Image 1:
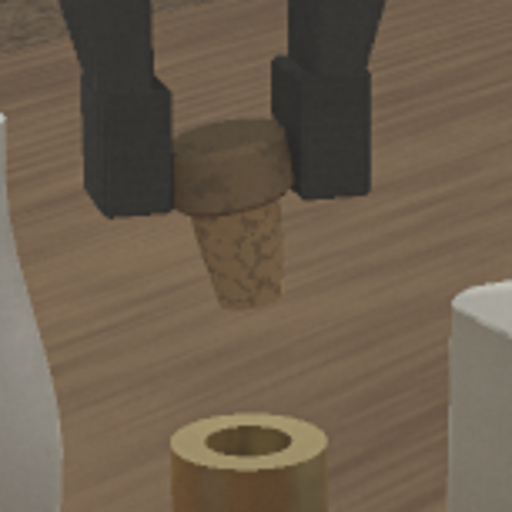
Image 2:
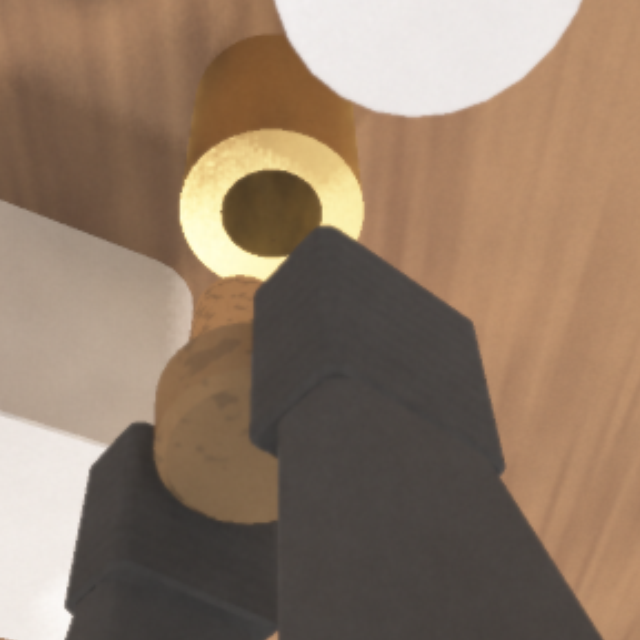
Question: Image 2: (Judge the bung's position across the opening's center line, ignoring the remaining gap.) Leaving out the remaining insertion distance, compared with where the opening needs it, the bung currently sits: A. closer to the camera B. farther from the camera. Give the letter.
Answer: A
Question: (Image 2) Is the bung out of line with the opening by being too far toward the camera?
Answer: Yes
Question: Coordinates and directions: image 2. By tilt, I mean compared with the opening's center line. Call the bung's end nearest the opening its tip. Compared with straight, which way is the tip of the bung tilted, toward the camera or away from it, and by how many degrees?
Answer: Away from the camera, 8.0°
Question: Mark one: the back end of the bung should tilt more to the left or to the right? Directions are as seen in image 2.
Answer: left
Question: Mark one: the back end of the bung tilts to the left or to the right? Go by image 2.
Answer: right
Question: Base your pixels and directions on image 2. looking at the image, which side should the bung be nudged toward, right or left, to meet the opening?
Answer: right
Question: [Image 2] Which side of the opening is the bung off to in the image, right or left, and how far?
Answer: Left, 3.3 mm
